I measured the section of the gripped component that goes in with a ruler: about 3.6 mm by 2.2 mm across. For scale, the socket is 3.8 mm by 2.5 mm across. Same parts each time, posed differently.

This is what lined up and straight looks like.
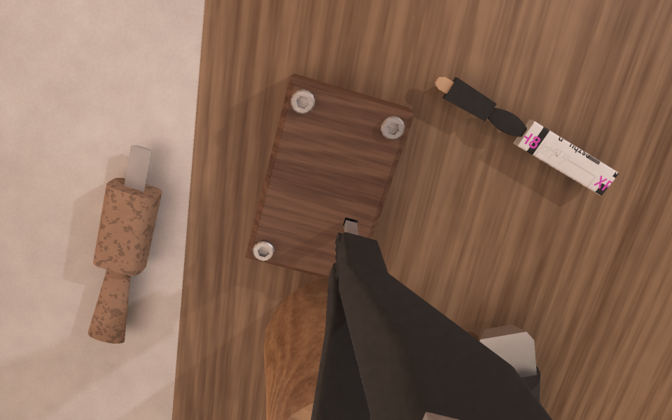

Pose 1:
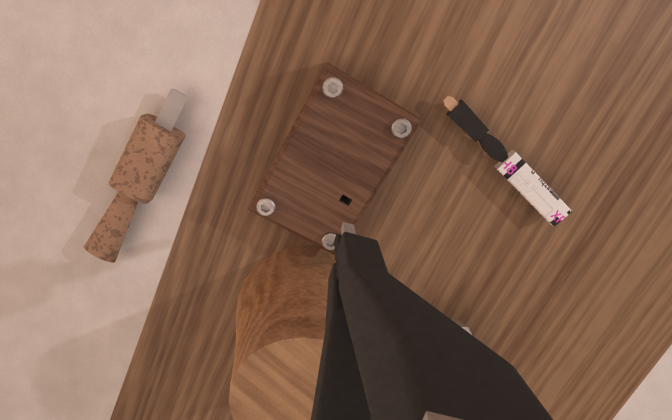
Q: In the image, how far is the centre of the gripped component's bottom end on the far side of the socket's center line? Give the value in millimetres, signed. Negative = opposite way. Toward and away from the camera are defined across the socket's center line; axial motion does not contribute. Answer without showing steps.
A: 0.1

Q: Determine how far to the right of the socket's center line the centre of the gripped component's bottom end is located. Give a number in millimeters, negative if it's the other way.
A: 0.0

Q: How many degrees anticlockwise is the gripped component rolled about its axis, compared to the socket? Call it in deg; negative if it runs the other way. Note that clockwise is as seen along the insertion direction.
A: 14

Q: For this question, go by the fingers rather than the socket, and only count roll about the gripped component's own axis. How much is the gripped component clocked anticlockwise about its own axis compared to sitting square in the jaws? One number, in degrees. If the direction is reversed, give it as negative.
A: 0

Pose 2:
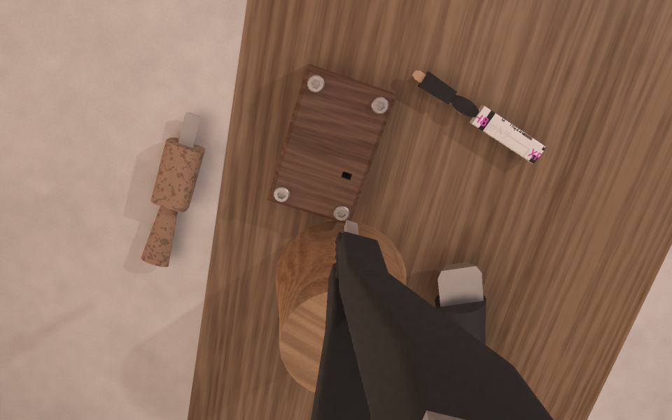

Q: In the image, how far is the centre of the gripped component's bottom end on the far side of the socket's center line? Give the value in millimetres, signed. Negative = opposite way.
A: 0.0

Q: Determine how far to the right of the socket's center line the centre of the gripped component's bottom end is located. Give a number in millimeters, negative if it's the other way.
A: 0.0
